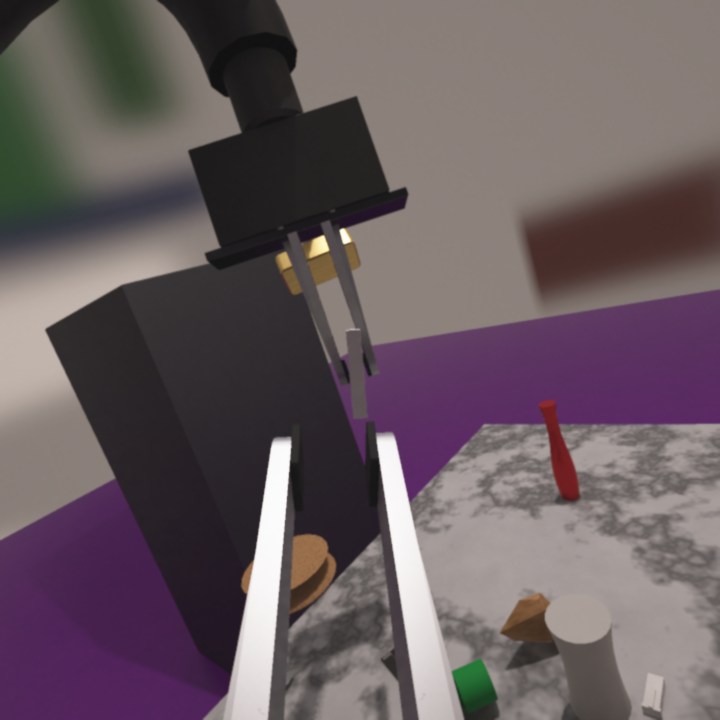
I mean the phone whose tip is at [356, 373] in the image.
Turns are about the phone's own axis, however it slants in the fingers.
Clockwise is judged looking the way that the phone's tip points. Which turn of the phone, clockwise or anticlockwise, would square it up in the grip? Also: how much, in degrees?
Clockwise, 14°
